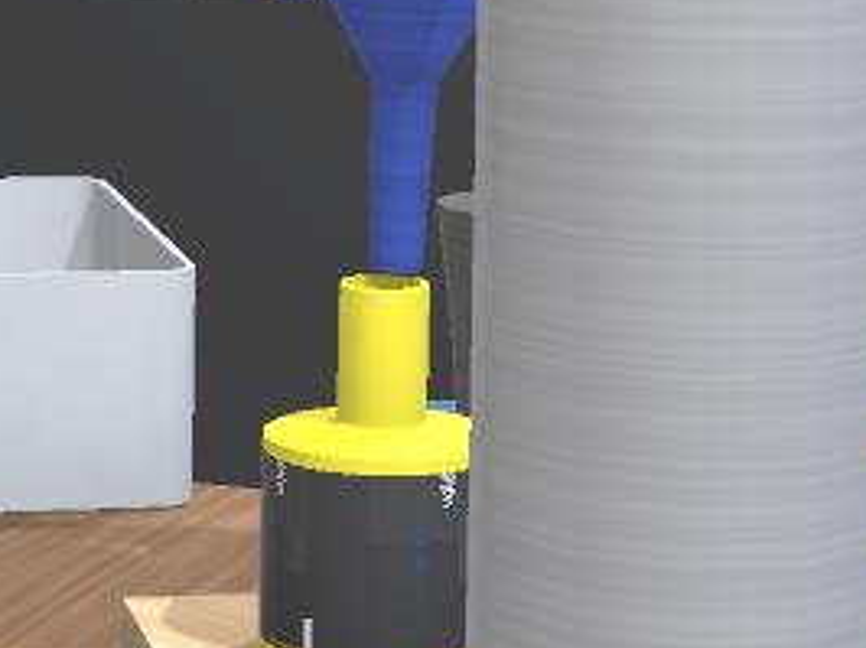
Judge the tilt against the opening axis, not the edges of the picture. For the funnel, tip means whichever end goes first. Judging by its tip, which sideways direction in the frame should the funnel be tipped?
Right

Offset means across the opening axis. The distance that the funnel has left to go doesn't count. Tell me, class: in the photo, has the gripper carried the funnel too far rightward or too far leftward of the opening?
It has carried it too far rightward.

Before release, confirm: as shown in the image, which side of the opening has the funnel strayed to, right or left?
Right
